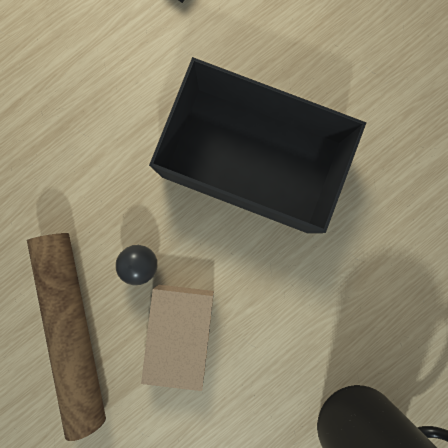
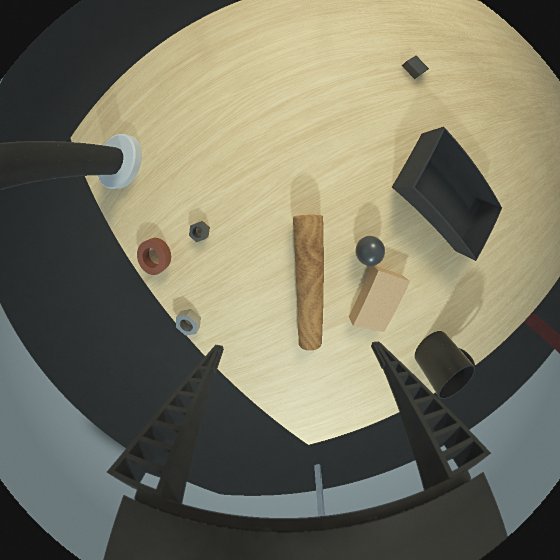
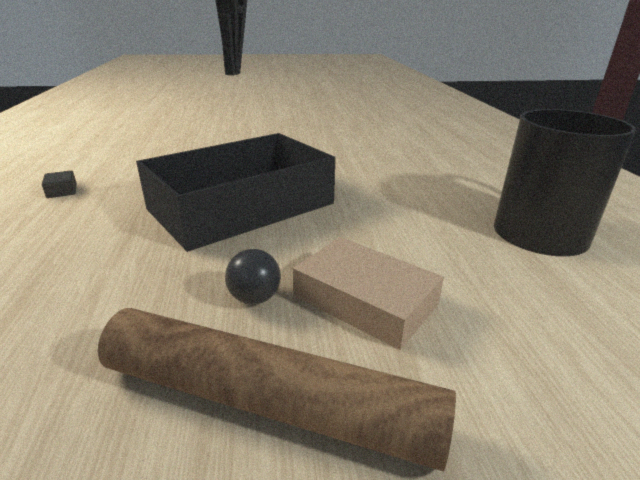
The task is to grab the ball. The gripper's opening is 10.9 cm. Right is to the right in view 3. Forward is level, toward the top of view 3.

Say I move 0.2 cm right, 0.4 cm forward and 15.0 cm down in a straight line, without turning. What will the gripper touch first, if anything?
Nothing
